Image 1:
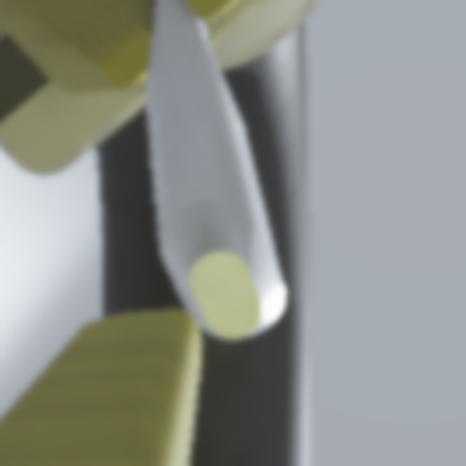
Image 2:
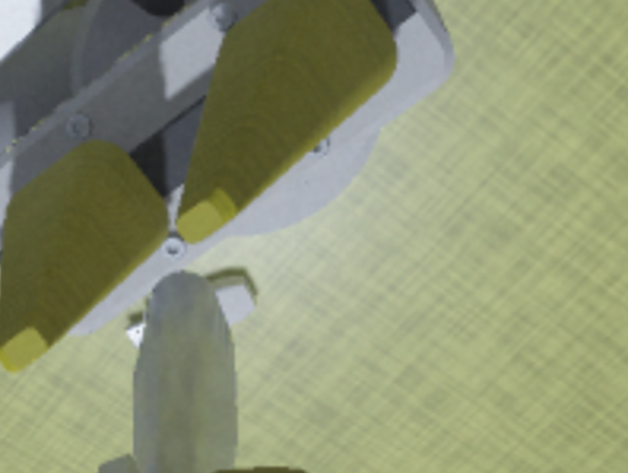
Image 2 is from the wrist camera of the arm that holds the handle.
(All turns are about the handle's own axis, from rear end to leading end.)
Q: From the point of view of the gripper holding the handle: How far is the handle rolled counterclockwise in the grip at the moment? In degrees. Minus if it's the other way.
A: +18

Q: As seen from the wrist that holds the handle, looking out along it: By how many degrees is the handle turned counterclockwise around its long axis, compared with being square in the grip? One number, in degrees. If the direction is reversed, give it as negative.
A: +18

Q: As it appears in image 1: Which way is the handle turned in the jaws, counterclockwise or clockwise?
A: clockwise
